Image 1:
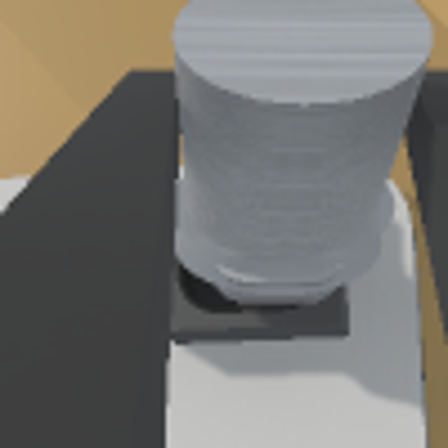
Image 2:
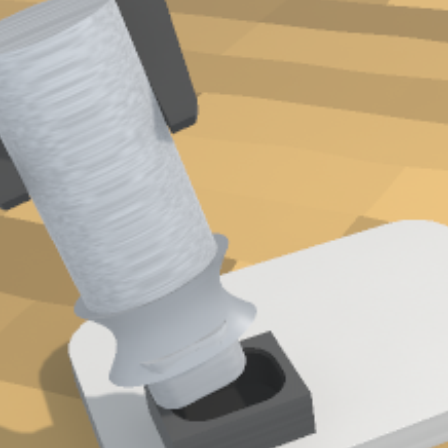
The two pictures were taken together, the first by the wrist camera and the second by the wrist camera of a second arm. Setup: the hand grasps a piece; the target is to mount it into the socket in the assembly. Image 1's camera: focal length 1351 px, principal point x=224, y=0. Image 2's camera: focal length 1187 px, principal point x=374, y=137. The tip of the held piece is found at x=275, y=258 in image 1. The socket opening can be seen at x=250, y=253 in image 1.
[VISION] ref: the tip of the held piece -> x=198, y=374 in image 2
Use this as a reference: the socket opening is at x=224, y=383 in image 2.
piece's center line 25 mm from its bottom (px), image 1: x=284, y=187
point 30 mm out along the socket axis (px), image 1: x=194, y=173
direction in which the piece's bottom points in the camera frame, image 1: [0.00, 0.45, 0.89]
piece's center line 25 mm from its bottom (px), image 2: x=139, y=246
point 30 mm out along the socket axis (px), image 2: x=195, y=211
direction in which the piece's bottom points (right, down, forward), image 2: [0.25, 0.81, 0.53]
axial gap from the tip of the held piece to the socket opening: 2 mm
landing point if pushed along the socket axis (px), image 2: x=200, y=385
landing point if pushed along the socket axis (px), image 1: x=278, y=262

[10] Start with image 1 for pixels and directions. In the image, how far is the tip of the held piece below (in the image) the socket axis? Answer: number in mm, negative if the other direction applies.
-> 1

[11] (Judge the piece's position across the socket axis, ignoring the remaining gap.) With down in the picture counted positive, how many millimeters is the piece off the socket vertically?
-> 1 mm

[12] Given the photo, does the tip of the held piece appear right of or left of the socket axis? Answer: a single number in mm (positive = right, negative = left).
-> 3

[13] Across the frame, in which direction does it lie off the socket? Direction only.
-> right

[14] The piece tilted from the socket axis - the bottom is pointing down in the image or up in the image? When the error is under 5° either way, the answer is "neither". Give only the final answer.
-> neither

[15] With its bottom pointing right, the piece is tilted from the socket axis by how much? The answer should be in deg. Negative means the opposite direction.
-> -11

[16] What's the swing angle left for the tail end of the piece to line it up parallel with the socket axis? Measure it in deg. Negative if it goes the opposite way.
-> 11
